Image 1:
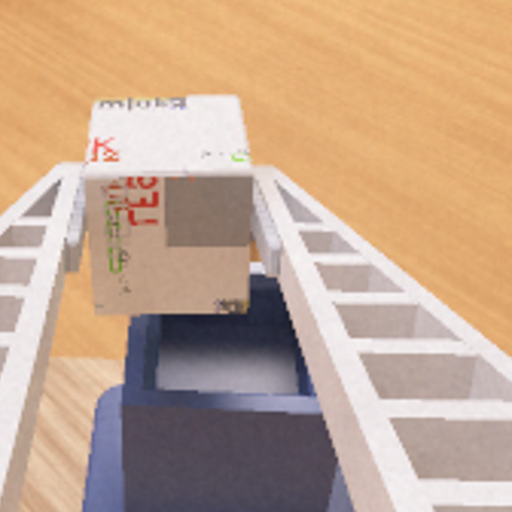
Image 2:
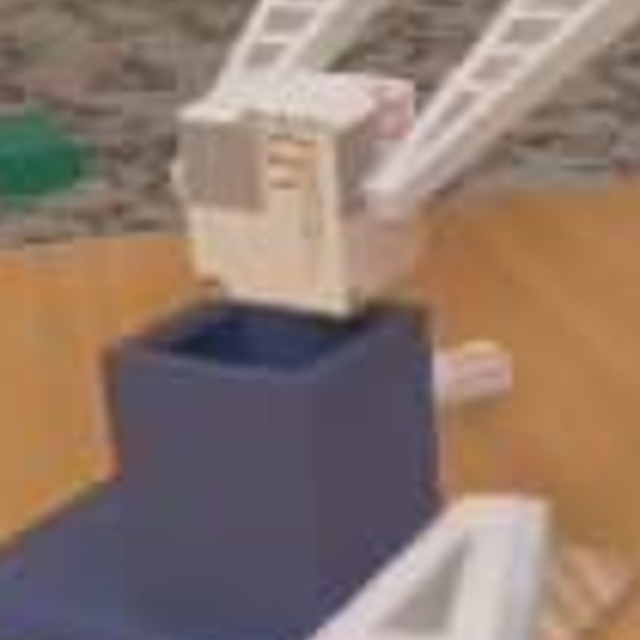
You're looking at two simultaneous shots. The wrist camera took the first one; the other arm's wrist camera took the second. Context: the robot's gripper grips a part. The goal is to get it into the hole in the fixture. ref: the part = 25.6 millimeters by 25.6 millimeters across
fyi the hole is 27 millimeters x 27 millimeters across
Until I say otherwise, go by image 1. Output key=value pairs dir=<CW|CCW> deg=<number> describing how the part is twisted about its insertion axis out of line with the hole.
dir=CCW deg=2.9
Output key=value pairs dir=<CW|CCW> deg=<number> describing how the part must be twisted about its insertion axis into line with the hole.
dir=CW deg=2.9
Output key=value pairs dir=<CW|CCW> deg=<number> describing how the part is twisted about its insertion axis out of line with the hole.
dir=CCW deg=2.9
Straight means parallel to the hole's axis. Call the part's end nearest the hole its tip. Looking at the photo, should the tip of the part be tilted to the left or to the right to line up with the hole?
To the left.
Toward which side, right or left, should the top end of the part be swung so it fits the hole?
right
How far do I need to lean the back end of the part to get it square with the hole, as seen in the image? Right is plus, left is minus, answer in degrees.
1.8°
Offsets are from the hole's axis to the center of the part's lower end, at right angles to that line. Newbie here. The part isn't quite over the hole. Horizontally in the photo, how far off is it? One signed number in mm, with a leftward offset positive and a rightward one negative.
+11.7 mm
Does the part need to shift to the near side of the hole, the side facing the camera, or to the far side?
near
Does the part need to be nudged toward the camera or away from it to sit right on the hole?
Toward it
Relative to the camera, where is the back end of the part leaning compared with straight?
Away from the camera
